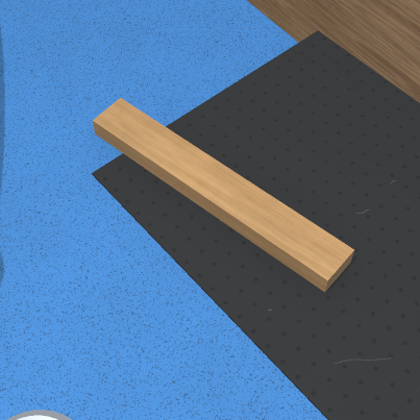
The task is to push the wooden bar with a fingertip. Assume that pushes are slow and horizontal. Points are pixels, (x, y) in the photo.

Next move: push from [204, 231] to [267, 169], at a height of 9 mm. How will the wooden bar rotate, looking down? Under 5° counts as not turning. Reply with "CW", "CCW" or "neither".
CCW
